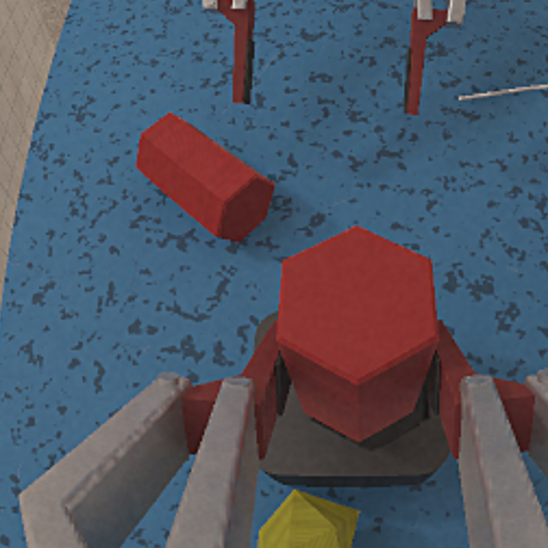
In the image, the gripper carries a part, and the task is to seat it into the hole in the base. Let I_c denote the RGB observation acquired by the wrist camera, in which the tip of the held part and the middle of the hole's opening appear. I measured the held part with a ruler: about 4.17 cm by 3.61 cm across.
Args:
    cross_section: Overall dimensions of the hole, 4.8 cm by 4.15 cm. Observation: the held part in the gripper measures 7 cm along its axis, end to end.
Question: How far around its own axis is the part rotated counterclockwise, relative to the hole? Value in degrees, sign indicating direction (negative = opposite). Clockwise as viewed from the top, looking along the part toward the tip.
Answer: 0
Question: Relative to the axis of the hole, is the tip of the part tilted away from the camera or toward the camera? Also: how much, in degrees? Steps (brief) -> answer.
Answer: Tip at [358, 384]
50 mm back along its center line: [357, 331]
If it were straight, that would be at [357, 331]
The difference has a component of 0.2 px away from the camera
At about 3.48 px/mm, that's 0.2 / 3.48 = 0.1 mm
Its top leans asin(0.1 / 50) = 0° that way
Answer: 0°
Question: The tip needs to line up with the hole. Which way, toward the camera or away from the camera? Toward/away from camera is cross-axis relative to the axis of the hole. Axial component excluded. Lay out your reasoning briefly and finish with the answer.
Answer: Tip at [358, 384], hole at [370, 387]
Gap along the axis ≈ 13.3 mm
Pushed straight in, it lands at [358, 394]
Its miss has a component of 7.9 px toward the camera
Scale that way ≈ 2.55 px/mm
Offset = 7.9 / 2.55 = 3.1 mm
Answer: away
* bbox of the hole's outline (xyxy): [312, 332, 428, 446]
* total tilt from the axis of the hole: 0°
